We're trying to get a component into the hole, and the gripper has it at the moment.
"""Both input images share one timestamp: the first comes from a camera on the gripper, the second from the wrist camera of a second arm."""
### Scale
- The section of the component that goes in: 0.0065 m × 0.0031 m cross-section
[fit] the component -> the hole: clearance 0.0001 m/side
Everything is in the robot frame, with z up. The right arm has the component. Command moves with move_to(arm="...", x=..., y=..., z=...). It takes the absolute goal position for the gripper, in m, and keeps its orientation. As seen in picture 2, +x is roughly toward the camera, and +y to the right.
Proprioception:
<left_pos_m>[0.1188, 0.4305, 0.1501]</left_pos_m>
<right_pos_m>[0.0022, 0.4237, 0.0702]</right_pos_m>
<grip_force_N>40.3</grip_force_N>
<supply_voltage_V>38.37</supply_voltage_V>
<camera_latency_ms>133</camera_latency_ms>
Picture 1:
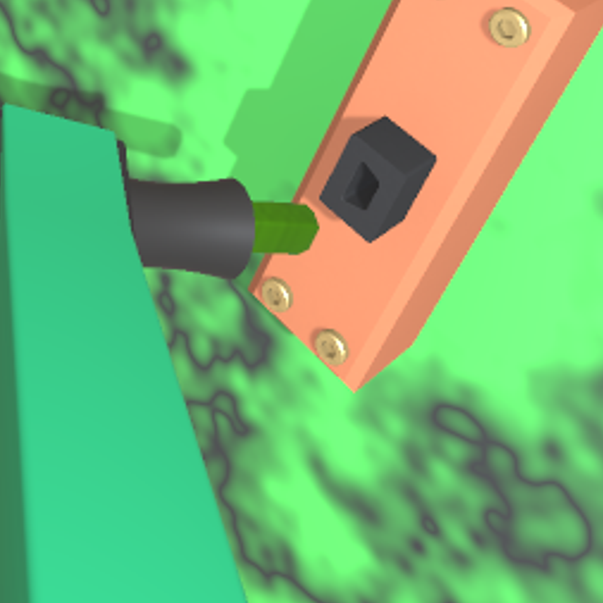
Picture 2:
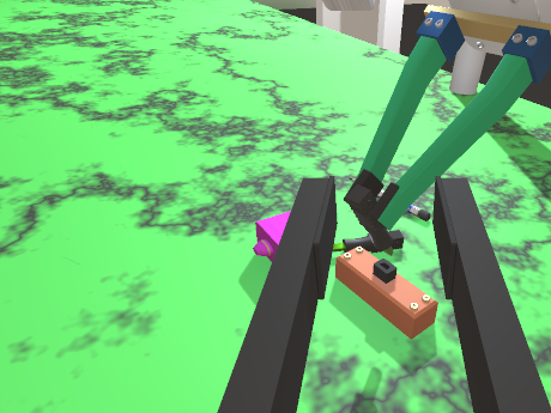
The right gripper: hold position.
move_to(arm="right", x=0.0022, y=0.4237, z=0.0702)
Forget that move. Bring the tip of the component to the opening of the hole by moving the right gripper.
move_to(arm="right", x=0.0009, y=0.4220, z=0.0592)
